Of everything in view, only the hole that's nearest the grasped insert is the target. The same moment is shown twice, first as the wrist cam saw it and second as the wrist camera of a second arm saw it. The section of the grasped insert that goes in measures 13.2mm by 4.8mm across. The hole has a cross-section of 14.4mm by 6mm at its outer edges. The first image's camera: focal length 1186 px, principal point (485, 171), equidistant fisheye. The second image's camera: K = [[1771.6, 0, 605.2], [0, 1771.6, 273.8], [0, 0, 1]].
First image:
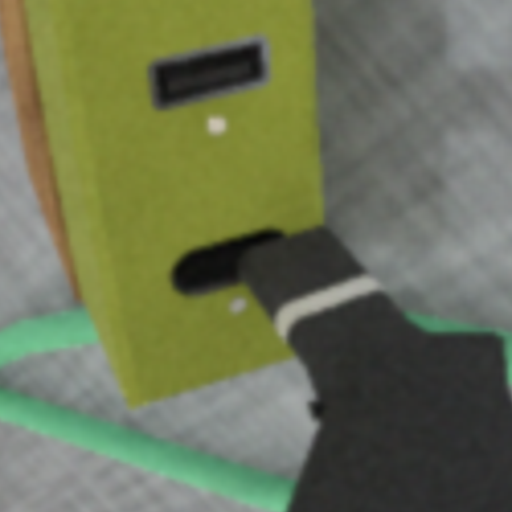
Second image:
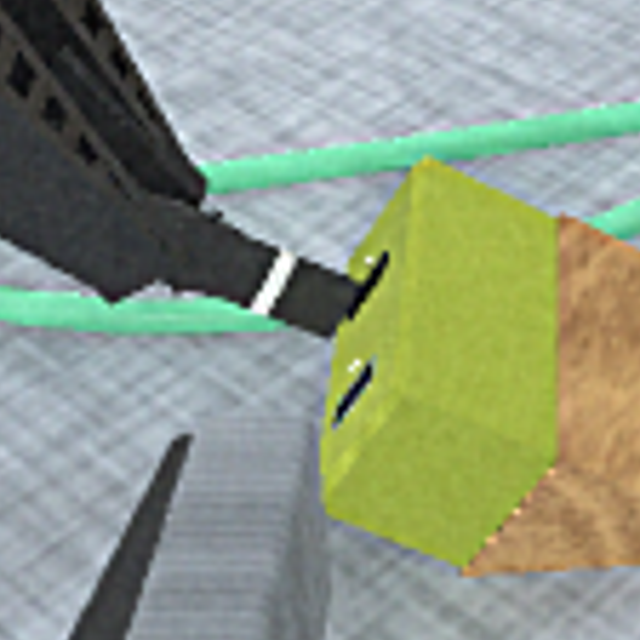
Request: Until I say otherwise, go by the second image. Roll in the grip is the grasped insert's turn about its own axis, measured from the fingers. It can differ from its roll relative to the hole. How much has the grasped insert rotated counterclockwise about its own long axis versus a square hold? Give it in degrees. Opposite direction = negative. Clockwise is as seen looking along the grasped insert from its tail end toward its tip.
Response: 2

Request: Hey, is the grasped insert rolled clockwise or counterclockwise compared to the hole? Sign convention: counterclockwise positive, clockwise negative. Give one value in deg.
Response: 1

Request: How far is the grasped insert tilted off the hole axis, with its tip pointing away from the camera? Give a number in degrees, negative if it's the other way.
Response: -2

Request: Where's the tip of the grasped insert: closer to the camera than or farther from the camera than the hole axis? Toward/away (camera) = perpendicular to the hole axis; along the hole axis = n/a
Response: Farther

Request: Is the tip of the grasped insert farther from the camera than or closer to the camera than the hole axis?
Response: Farther

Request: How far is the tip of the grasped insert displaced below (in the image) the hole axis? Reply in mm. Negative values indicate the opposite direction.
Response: 5.2
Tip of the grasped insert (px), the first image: (285, 251)
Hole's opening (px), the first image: (231, 262)
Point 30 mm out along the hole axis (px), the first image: (329, 422)
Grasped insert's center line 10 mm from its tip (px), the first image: (320, 297)
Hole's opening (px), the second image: (367, 287)
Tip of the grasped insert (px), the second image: (344, 310)
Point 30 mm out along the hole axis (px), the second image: (201, 213)
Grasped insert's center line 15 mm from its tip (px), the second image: (261, 278)
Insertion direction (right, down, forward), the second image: [0.85, 0.40, 0.35]
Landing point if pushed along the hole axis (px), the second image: (349, 313)
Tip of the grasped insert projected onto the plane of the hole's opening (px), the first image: (282, 247)

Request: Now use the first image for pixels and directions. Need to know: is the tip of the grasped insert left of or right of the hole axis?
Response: Right

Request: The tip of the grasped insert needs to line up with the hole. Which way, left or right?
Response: Left
